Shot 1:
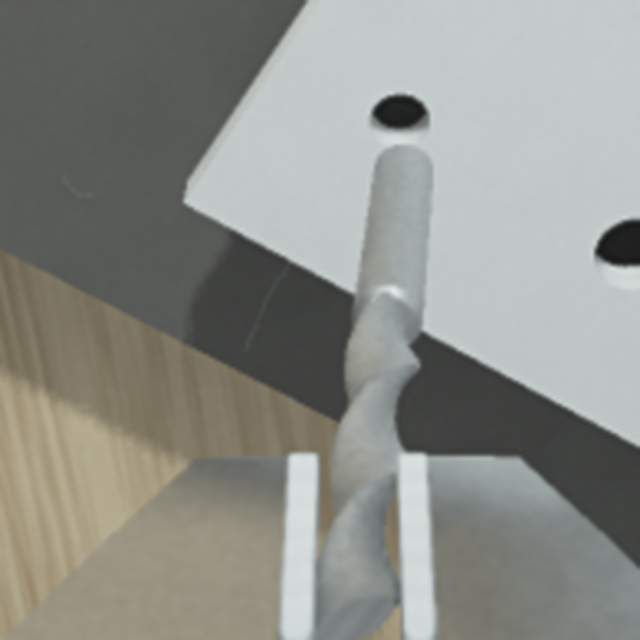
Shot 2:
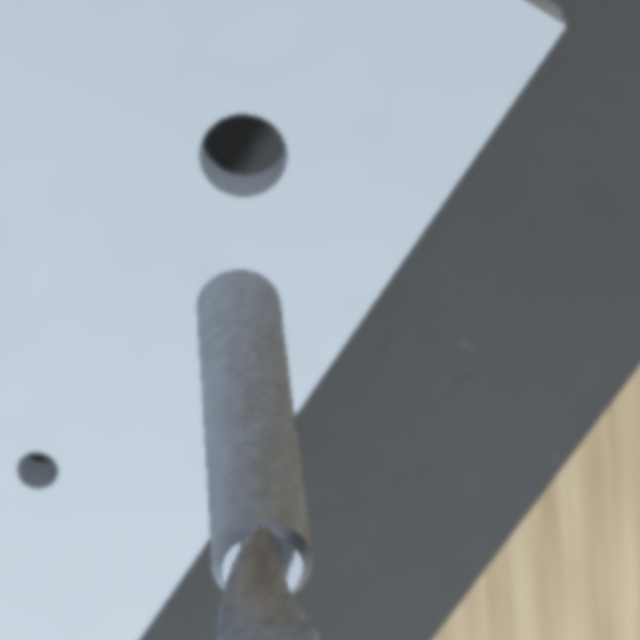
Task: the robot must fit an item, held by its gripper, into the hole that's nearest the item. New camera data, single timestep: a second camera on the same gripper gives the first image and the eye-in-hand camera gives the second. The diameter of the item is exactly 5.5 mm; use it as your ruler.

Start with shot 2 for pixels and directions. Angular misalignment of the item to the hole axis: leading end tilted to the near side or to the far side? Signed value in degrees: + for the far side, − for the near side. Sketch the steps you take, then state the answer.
If it were straight, the item would be seen about 24° from end-on
It's seen about 29° from end-on
Its back end leans 29 - 24 = 5° to the far side, so its leading end points to the near side
=> -5

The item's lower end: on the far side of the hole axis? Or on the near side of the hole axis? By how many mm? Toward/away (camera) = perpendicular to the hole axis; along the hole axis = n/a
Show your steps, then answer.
Shot 2: leading end at [238, 302], hole at [243, 155]
Shot 1: leading end at [404, 169], hole at [399, 121]
Let g be the gap along the axis, d the offset away from shot 2's camera, and s the offset to the right in shot 2
s ≈ 0.3 mm
In shot 2 it looks 9.4 mm out along the axis: 0.34 g + 0.94 d = 9.4
In shot 1 it looks 4.4 mm out along the axis: 0.45 g - 0.89 d - 0.11 s = 4.4
Solving: g = 17.3 mm, d = 3.8 mm
=> 3.8 mm to the far side

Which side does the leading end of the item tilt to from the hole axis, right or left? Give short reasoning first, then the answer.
Leading end at [238, 302]
30 mm back along its center line: [262, 569]
If it were straight, that would be at [224, 526]
The difference has a component of 40.5 px right
At about 18.62 px/mm, that's 40.5 / 18.62 = 2.2 mm
Its back end leans asin(2.2 / 30) = 4° that way, so its leading end points left
=> Left

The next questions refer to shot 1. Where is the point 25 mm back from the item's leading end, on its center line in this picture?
[390, 292]

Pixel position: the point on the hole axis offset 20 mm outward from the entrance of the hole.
[404, 220]

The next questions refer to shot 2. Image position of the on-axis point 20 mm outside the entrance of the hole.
[236, 266]

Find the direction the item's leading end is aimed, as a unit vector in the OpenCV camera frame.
[-0.07, -0.51, 0.86]

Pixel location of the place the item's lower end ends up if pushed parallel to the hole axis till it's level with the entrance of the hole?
[244, 205]

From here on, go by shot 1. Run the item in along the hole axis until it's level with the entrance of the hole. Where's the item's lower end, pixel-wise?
[400, 87]
